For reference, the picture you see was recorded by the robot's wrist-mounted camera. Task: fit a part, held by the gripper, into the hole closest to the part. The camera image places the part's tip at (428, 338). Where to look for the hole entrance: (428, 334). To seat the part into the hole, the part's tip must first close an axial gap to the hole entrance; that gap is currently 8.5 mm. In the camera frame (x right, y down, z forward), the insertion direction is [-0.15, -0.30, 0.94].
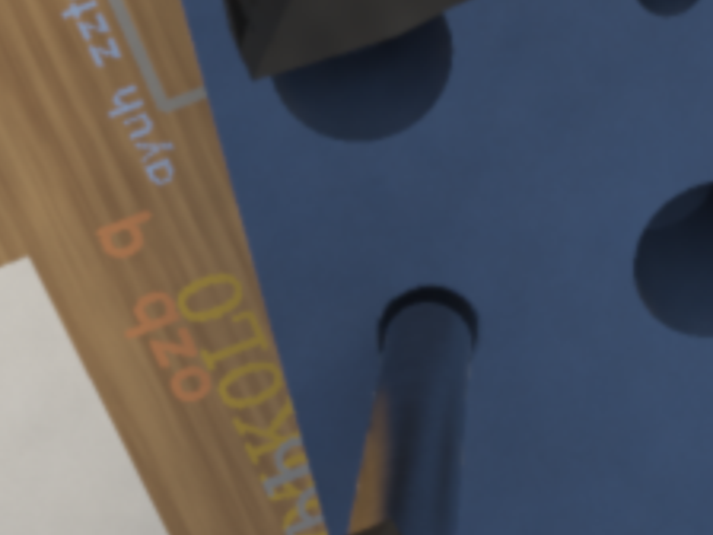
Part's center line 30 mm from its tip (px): (411, 473)
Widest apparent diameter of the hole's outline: 102 px
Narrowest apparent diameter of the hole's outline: 90 px
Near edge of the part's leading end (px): (421, 308)
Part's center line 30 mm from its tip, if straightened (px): (466, 482)
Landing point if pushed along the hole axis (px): (419, 305)

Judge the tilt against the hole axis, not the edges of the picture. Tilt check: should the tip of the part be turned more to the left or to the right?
left

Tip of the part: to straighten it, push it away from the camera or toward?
Toward

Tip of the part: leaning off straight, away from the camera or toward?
Away

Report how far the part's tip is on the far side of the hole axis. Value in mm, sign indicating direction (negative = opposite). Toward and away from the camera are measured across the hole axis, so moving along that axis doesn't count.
-4.1

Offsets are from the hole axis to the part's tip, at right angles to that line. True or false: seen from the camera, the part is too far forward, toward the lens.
True
